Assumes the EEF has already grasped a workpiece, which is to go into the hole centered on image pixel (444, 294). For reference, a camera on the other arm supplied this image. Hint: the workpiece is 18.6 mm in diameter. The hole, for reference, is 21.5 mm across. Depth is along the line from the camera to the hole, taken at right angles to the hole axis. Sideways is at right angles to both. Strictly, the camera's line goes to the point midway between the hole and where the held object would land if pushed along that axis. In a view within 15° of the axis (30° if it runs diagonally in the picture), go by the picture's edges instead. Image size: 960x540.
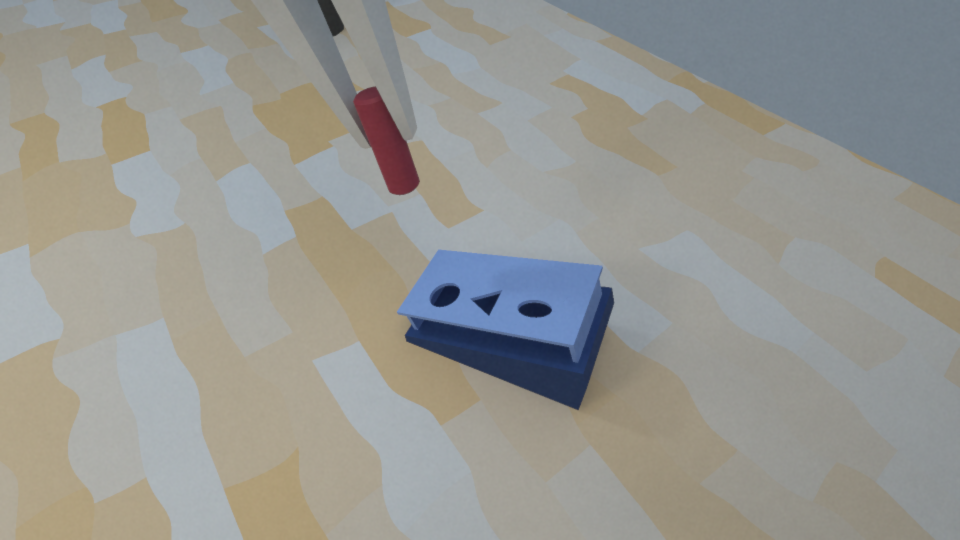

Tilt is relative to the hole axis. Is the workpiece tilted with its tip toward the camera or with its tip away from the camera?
It's tilted 2° with its tip away from the camera.
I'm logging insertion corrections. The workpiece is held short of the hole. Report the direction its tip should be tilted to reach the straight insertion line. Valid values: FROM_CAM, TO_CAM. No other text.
TO_CAM
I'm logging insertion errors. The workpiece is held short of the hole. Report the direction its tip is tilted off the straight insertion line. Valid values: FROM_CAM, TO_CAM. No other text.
FROM_CAM
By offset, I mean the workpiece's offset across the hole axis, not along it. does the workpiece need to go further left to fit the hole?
yes
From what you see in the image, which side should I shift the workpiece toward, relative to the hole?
The left
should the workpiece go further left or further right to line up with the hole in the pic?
further left
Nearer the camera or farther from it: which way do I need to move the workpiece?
Nearer the camera.
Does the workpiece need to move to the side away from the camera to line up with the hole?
No
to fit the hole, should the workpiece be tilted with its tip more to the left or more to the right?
right
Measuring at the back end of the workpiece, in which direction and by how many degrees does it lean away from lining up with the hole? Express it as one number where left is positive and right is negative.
-5°
